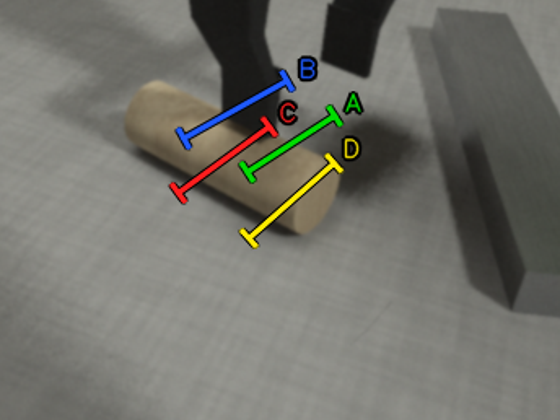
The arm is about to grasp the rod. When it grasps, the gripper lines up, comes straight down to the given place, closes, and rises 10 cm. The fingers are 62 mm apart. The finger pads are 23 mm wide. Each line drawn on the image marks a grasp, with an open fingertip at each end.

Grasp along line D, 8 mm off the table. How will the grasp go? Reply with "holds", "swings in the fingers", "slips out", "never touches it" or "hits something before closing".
holds
